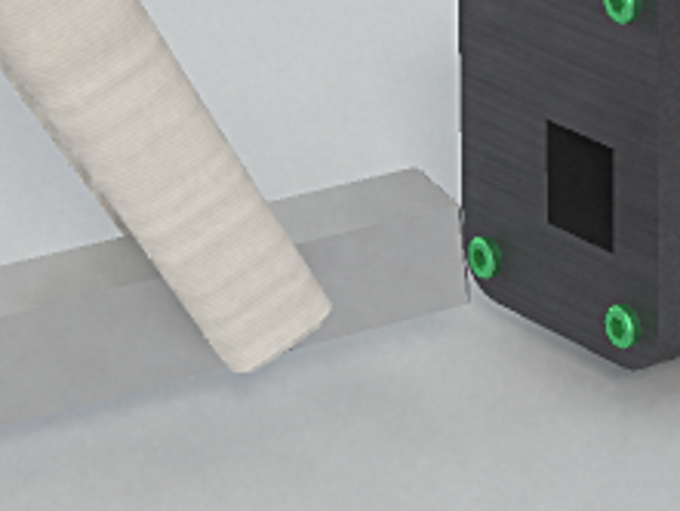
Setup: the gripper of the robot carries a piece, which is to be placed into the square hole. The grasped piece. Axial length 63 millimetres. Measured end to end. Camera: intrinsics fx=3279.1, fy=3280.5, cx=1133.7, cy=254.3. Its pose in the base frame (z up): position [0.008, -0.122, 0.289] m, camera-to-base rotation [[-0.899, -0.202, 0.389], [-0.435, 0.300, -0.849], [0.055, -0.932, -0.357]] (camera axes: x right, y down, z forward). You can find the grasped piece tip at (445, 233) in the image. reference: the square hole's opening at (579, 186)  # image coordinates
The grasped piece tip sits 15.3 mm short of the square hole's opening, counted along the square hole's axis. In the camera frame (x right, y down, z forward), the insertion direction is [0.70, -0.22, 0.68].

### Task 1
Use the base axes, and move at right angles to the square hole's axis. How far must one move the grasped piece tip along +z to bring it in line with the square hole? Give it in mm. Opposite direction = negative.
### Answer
+3
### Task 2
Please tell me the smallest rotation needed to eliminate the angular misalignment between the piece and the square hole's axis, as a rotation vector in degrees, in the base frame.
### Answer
[5, -2, 12]
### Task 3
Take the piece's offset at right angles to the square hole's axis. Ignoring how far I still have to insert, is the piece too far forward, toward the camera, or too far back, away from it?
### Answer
It's too far back.
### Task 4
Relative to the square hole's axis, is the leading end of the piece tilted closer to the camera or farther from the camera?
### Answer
Closer
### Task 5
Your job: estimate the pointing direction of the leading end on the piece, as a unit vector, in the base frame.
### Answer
[-0.52, -0.85, 0.09]
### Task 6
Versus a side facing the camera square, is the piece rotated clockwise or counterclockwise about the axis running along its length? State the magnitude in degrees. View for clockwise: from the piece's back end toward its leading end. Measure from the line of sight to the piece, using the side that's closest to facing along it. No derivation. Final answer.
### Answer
Clockwise, 26°
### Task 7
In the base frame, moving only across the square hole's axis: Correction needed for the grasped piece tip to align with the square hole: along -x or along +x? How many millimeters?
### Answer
-x, 3 mm
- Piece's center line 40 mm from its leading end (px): (83, 324)
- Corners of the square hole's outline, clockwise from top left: (546, 118), (613, 148), (613, 254), (547, 222)
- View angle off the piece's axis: 72°
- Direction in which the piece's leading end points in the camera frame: [0.84, -0.24, 0.49]
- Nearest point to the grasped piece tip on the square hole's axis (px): (464, 215)
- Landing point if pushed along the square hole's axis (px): (560, 205)
